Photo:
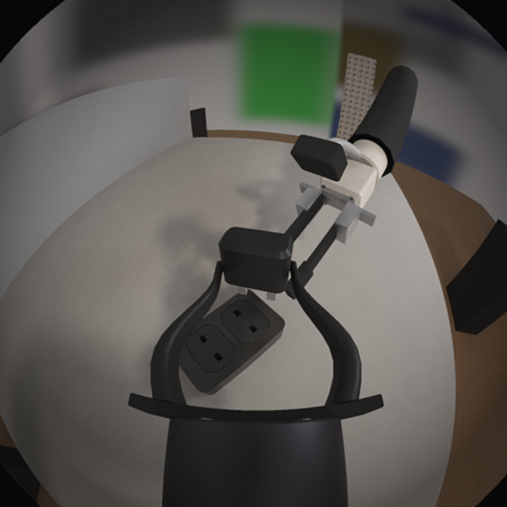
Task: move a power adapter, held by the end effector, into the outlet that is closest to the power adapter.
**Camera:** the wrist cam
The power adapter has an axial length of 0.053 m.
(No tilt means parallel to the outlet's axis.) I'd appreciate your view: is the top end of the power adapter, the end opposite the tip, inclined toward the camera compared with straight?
No
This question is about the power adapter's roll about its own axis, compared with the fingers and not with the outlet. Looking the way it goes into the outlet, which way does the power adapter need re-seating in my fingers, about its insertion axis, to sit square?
Counterclockwise
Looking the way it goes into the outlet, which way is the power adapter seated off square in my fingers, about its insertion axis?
Clockwise
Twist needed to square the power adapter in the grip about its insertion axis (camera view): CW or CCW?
CCW
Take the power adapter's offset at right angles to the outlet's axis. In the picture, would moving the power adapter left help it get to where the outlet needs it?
Yes
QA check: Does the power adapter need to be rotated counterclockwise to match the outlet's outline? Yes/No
No
